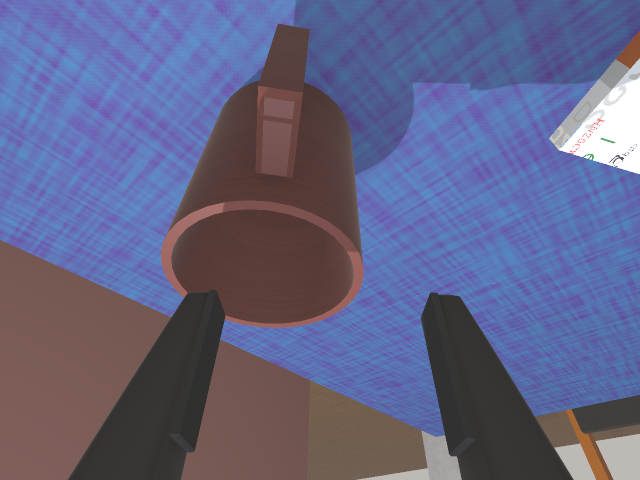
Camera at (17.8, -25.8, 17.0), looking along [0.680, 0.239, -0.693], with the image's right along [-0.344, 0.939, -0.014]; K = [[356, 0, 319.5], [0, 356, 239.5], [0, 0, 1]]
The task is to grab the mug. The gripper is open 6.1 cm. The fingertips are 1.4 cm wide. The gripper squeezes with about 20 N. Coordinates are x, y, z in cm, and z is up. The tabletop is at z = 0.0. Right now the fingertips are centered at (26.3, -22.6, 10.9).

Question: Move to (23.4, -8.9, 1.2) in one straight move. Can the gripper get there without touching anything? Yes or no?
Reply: No

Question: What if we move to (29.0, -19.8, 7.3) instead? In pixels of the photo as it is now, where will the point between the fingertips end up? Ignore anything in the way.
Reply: (361, 279)

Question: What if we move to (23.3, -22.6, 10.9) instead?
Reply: (365, 239)

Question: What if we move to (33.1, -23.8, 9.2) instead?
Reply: (246, 344)

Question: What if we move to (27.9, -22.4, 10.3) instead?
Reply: (312, 314)
